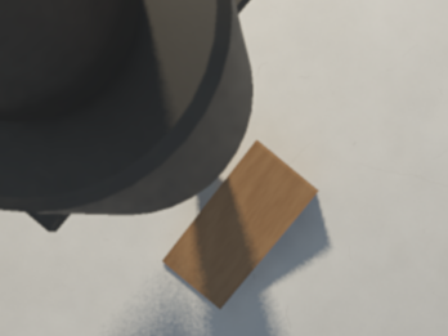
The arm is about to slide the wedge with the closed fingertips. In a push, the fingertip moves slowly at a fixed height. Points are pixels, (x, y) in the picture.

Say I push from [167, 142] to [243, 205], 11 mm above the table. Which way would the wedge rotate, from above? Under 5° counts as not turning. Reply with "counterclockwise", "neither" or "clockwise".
neither
